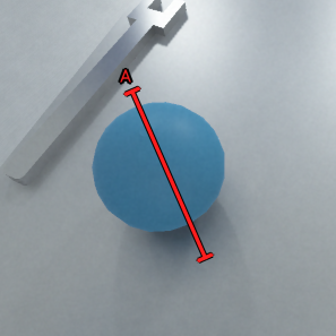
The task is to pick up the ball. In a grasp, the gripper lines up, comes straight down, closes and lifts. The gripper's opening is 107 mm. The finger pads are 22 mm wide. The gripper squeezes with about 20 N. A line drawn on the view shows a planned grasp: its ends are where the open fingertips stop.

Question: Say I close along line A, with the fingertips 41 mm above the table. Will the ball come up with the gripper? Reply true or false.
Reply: true
